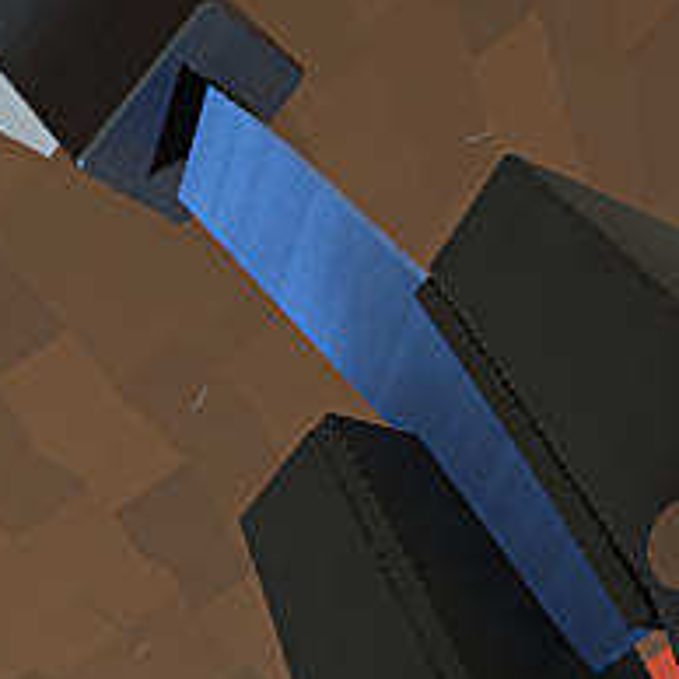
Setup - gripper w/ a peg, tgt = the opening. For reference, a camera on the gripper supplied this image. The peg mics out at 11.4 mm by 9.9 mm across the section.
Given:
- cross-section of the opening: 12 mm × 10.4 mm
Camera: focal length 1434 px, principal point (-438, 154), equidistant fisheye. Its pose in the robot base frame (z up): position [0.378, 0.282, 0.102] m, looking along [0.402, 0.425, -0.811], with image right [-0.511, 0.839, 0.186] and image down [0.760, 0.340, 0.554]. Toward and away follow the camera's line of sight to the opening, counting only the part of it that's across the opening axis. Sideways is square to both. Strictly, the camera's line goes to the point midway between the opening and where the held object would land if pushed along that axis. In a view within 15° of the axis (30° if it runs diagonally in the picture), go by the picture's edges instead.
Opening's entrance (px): (197, 120)
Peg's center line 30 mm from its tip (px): (426, 339)
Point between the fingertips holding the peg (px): (470, 381)
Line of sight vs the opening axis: 48°
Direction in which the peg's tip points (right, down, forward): [-0.19, -0.50, 0.84]
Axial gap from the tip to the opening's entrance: 1.7 mm
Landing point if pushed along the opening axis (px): (211, 128)
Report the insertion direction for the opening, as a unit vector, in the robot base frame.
[0.00, 0.00, -1.00]
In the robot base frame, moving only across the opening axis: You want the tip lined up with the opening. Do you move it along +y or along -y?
-y
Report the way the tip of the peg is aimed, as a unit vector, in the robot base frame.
[0.05, 0.03, -1.00]
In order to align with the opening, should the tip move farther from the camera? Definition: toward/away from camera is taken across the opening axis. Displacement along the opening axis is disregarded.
No
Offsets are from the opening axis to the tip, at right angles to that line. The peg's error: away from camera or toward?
Away from the camera.
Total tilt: 3°
